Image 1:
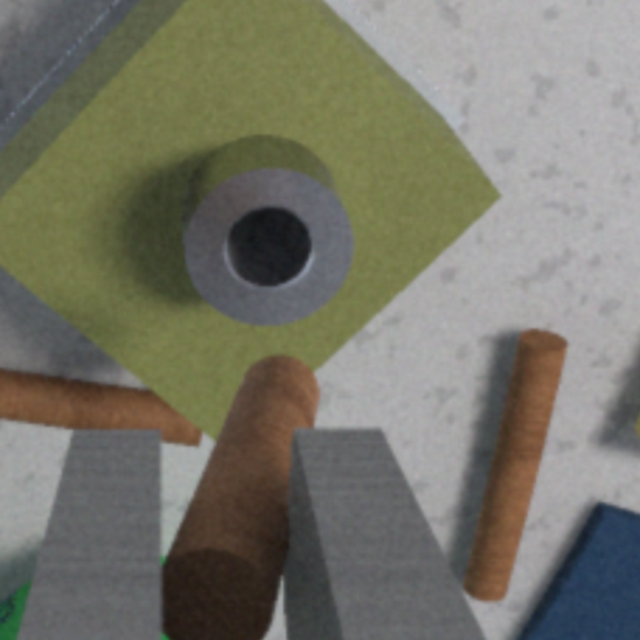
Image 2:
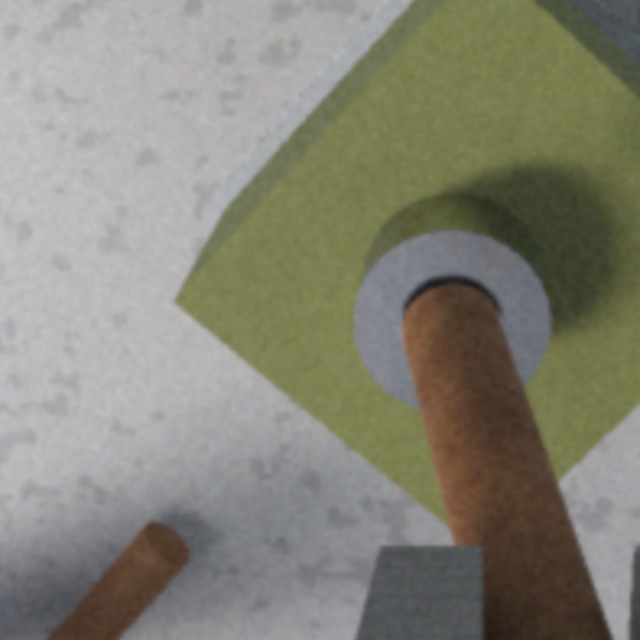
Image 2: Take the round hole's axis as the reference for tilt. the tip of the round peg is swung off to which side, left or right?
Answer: left
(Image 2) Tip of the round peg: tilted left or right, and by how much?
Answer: Left by 11°
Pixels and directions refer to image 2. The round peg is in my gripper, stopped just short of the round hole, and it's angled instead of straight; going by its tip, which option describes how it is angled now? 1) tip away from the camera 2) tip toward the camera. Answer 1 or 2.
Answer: 2
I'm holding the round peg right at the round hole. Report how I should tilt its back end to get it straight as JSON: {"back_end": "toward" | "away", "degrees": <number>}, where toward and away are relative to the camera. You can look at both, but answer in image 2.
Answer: {"back_end": "toward", "degrees": 11}
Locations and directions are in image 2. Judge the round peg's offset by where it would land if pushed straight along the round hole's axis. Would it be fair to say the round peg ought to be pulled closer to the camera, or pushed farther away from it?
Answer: pushed
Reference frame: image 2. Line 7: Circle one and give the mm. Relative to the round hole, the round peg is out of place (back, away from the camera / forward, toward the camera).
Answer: Forward, toward the camera, 8.2 mm
